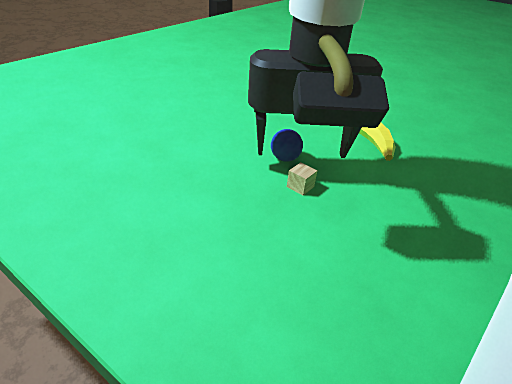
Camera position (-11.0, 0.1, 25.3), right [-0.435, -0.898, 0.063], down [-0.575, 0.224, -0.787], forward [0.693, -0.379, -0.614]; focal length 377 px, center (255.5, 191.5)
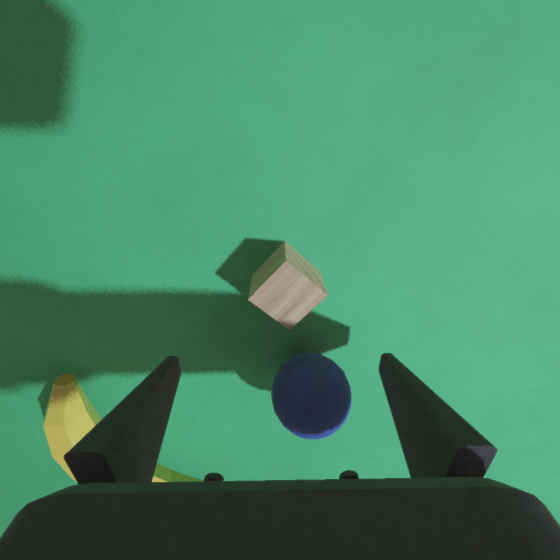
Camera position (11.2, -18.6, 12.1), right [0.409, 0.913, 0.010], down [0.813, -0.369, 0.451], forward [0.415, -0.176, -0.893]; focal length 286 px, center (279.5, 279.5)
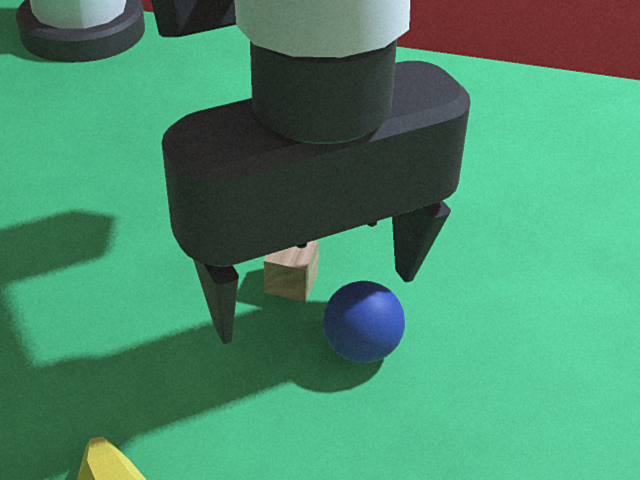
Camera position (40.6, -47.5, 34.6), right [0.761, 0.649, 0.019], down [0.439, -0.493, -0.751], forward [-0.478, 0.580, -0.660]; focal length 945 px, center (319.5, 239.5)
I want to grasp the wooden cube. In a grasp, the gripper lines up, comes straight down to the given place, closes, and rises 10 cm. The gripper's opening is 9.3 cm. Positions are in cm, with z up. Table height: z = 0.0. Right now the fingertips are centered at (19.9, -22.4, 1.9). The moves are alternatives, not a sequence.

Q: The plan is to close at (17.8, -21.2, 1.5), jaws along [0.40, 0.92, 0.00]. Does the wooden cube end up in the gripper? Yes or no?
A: No

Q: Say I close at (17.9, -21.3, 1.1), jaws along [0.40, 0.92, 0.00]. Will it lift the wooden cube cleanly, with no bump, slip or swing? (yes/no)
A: no

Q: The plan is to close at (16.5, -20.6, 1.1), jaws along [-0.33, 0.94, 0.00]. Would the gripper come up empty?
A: No.

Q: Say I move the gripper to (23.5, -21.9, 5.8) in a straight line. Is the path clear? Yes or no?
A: Yes

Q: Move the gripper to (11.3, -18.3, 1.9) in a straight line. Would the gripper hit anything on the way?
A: No.

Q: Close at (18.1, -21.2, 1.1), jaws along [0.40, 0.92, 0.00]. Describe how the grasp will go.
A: It slips out as the fingers close.
